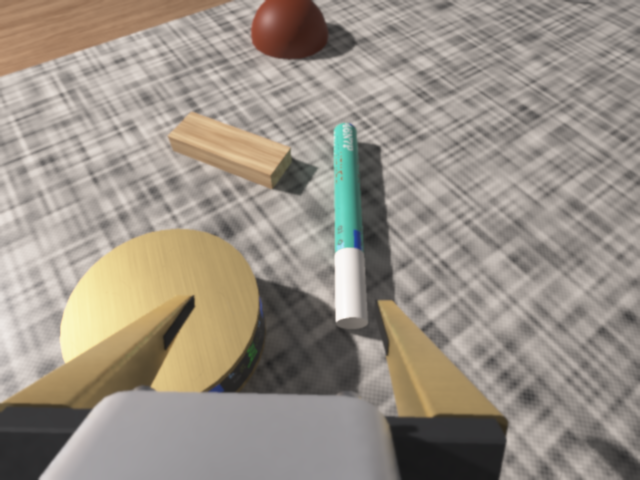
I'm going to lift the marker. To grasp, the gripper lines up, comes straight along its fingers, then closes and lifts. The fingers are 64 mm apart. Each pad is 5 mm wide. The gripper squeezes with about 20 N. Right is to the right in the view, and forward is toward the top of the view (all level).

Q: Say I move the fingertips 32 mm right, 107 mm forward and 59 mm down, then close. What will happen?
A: It's held firmly, and lifts cleanly.
